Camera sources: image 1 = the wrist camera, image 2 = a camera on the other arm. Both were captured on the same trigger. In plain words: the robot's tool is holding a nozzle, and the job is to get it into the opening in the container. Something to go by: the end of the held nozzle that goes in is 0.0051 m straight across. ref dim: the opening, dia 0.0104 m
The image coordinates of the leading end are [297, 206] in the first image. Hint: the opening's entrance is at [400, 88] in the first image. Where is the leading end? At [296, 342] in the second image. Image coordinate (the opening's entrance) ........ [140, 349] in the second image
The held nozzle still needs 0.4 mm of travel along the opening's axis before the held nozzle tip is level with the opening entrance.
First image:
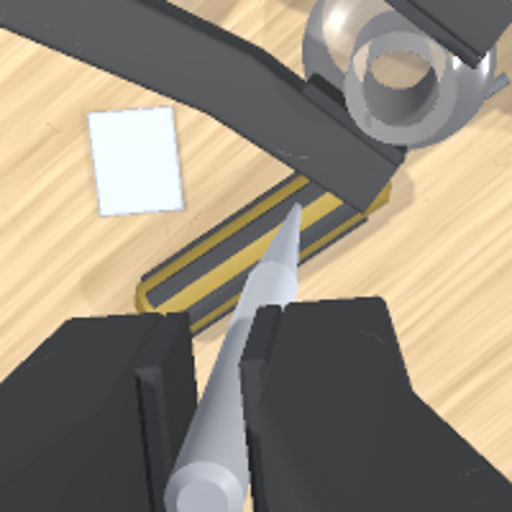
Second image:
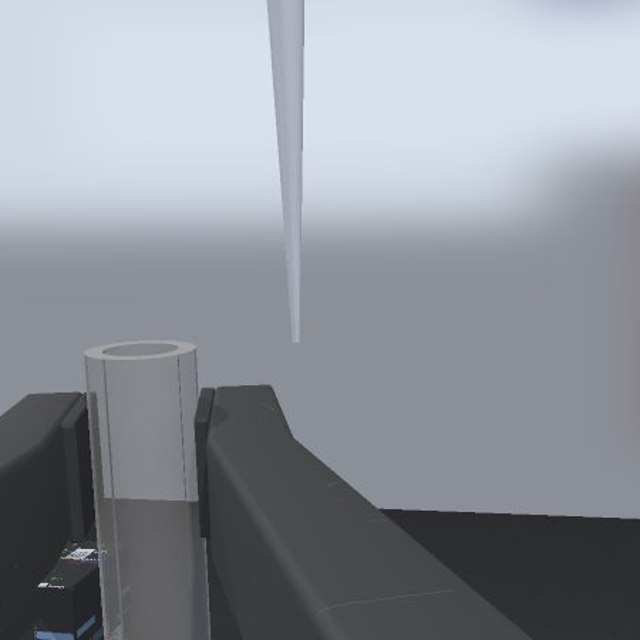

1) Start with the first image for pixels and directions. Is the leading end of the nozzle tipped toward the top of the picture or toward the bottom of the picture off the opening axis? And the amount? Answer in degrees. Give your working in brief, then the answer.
Leading end at [297, 206]
50 mm back along its center line: [271, 289]
If it were straight, that would be at [271, 289]
The difference has a component of 0.0 px toward the top of the picture
At about 9.02 px/mm, that's 0.0 / 9.02 = 0.0 mm
Its tail end leans asin(0.0 / 50) = 0° that way
Final answer: 0°

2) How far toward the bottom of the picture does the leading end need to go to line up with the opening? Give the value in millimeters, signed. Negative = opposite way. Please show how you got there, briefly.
Leading end at [297, 206], opening at [400, 88]
Gap along the axis ≈ 0.4 mm
Pushed straight in, it lands at [297, 206]
Its miss has a component of 117.2 px toward the bottom of the picture
Scale that way ≈ 7.28 px/mm
Offset = 117.2 / 7.28 = 16.1 mm
Final answer: -16.1

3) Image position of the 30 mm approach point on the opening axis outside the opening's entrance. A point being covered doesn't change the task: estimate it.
[401, 116]

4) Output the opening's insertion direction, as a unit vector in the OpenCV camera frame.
[-0.01, -0.22, 0.98]

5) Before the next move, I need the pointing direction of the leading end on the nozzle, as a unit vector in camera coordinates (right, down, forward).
[-0.01, -0.22, 0.98]

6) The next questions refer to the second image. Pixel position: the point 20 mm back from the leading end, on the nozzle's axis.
[291, 193]

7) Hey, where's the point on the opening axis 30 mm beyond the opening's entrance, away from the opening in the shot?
[126, 125]

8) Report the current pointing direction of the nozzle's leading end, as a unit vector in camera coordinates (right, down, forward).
[0.04, 0.98, 0.18]

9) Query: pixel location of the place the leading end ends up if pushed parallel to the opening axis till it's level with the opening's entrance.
[296, 345]
